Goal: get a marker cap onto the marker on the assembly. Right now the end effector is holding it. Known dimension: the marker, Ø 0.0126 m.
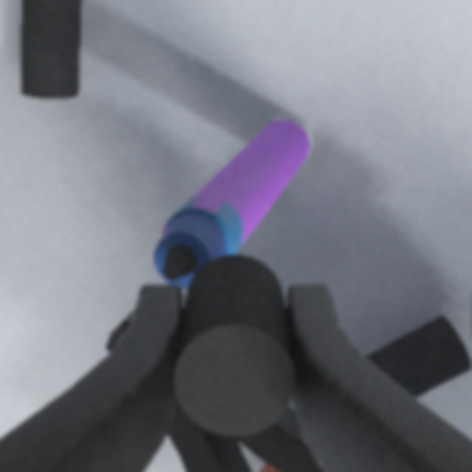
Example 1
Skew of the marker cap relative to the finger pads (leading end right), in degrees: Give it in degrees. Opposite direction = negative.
0
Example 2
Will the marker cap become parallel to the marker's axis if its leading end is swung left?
No
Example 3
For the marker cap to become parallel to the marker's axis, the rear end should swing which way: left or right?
Left
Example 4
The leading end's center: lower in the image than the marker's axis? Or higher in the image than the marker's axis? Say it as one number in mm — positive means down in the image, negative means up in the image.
2.7
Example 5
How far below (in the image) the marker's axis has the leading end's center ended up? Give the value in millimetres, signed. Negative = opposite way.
2.7
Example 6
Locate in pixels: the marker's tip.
(171, 271)
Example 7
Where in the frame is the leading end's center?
(234, 300)
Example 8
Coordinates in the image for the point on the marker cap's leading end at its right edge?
(284, 300)
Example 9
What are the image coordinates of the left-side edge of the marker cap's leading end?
(185, 300)
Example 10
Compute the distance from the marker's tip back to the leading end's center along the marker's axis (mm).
4.3 mm
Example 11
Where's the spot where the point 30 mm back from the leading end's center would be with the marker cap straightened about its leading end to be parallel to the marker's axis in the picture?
(186, 373)
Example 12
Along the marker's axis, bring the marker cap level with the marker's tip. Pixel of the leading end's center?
(240, 291)
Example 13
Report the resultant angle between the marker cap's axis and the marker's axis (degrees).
14°
